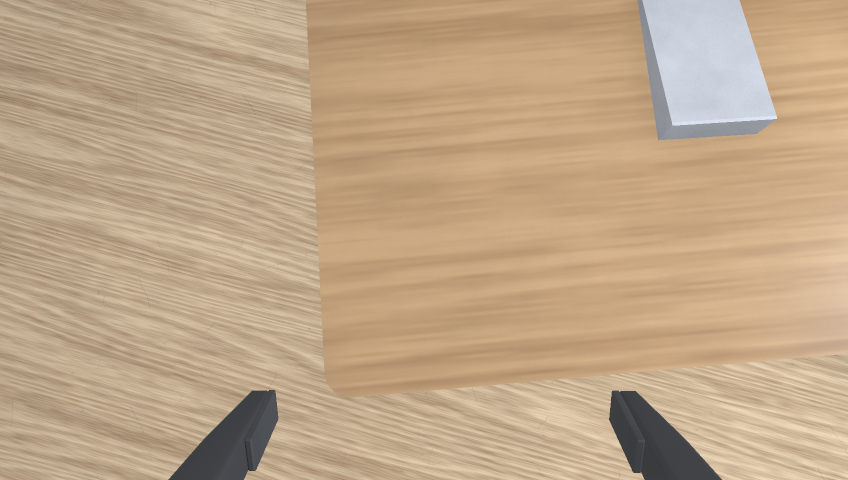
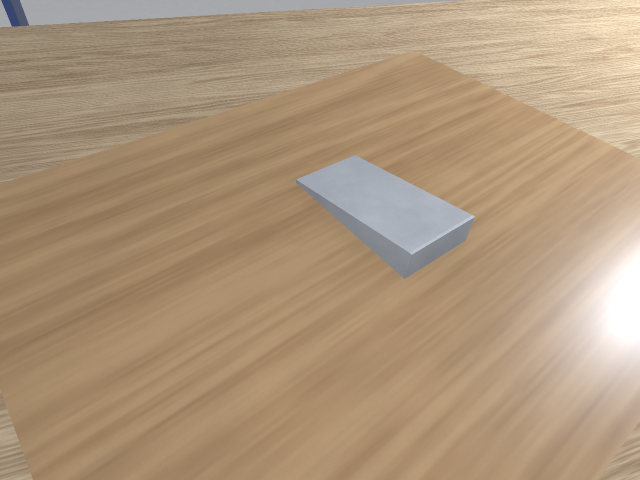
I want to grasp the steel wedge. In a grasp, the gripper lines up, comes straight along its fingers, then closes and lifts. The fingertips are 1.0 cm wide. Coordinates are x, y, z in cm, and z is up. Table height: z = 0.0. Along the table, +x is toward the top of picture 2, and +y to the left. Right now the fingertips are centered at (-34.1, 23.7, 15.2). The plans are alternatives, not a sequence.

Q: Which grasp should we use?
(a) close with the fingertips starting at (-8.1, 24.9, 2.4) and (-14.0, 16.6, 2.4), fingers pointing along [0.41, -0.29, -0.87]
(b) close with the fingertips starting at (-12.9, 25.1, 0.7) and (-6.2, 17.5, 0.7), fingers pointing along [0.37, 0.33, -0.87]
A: (b)

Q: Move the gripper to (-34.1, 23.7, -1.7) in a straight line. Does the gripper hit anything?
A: Yes

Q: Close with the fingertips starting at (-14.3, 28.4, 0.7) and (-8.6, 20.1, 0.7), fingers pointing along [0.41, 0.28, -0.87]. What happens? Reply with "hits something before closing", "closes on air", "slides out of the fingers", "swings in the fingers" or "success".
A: hits something before closing

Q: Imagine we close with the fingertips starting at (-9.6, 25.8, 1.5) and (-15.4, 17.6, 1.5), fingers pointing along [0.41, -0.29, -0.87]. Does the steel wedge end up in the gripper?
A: No

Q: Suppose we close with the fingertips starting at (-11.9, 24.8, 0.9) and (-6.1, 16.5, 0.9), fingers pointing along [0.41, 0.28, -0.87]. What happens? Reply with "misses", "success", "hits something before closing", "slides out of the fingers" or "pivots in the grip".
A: success

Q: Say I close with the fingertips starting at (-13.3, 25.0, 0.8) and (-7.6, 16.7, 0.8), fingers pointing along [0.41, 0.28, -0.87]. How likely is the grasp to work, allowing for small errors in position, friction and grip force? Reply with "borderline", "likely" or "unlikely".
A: likely

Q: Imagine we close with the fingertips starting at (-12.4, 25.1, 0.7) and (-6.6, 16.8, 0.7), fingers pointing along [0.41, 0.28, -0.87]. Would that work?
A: Yes.

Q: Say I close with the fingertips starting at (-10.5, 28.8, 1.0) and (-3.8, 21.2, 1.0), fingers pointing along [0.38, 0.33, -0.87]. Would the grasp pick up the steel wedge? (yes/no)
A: no

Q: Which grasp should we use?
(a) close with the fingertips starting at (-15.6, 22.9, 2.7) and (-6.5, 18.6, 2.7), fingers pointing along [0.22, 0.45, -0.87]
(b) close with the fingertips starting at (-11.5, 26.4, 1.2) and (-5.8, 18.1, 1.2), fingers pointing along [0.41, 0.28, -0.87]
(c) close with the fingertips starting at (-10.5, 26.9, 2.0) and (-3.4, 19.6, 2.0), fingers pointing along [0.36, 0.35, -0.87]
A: (b)
